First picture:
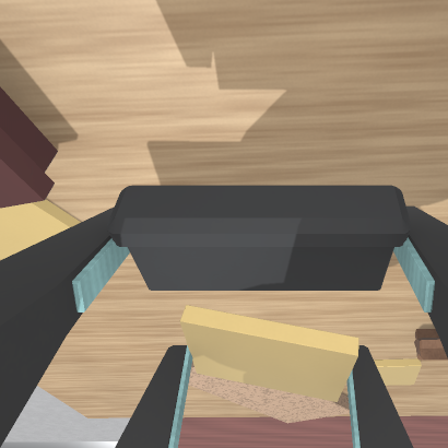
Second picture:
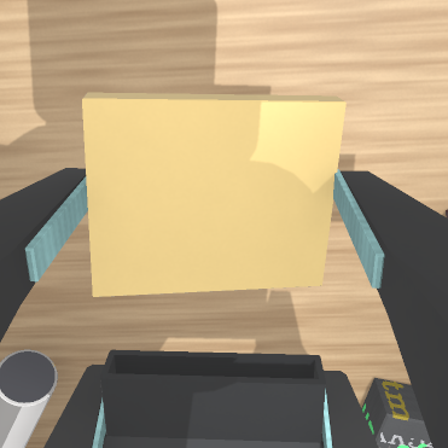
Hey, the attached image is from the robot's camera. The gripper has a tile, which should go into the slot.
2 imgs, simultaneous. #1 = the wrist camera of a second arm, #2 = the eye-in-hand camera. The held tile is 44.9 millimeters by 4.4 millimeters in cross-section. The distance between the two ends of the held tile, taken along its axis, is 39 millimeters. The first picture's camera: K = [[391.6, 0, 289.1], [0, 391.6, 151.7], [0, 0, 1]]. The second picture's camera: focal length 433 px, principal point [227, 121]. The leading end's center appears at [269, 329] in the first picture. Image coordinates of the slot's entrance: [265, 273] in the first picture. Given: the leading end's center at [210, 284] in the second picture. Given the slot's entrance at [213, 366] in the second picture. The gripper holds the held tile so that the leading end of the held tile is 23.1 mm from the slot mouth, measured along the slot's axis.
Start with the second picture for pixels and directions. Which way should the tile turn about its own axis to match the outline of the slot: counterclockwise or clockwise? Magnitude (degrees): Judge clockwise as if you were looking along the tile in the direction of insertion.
9.5° clockwise

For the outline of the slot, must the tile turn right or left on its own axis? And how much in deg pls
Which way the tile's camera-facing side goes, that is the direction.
9.5° left

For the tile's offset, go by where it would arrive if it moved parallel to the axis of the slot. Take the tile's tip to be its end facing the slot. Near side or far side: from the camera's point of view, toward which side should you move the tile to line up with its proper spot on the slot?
Far side

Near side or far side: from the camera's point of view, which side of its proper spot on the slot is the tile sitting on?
Near side

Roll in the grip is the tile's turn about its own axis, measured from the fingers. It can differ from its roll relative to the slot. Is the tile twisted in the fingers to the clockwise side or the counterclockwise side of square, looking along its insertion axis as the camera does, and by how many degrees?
the counterclockwise side, 9.5 degrees

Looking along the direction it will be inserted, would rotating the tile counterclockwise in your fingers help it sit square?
No

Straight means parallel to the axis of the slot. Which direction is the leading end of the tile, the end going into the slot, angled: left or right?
left

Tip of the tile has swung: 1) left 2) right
1
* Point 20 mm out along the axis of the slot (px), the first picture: [268, 314]
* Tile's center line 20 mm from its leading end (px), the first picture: [268, 358]
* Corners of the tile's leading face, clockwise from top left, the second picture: [96, 282], [315, 272], [322, 286], [92, 297]
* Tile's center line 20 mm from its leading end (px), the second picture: [214, 194]
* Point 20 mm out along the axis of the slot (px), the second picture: [211, 289]
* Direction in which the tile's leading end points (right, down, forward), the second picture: [-0.05, 0.95, 0.30]
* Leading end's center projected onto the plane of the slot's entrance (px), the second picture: [212, 375]
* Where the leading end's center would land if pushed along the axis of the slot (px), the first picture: [265, 283]
